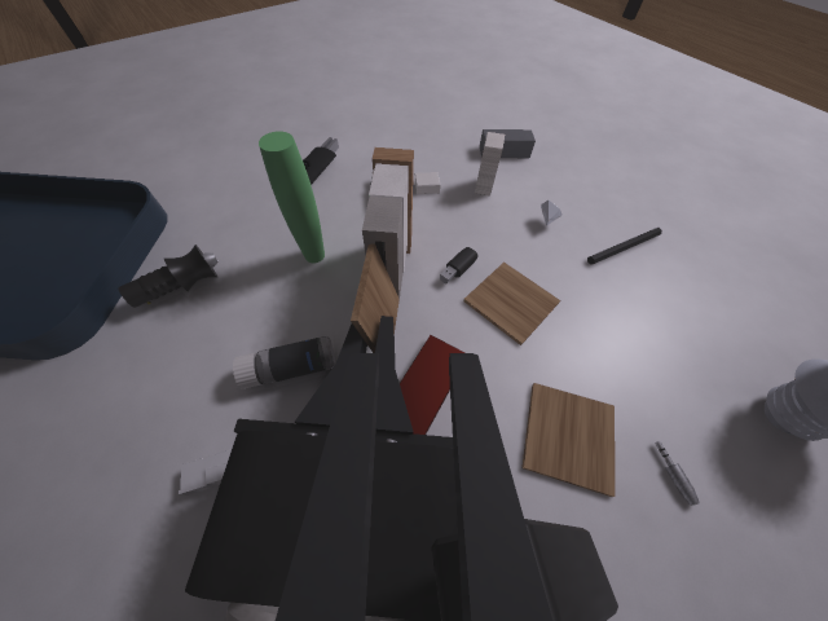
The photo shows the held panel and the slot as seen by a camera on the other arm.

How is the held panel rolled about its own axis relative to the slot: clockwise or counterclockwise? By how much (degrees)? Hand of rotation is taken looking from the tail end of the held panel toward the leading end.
15 degrees counterclockwise
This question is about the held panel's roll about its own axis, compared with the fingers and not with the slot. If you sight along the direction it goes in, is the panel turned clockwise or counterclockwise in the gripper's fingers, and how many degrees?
Counterclockwise, 14 degrees
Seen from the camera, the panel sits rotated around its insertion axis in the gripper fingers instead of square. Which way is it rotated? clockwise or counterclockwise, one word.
counterclockwise
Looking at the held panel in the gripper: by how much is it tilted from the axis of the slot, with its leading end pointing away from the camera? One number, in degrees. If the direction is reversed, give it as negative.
2
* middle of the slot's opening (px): [382, 272]
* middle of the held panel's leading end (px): [385, 274]
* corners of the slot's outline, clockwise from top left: [375, 241], [384, 241], [388, 296], [380, 296]
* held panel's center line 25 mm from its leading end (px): [379, 306]
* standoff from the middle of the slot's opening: 1.7 mm
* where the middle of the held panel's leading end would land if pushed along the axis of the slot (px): [385, 272]
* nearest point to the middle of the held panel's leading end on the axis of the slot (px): [382, 274]
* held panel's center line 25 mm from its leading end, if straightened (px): [380, 307]
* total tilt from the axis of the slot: 2 degrees
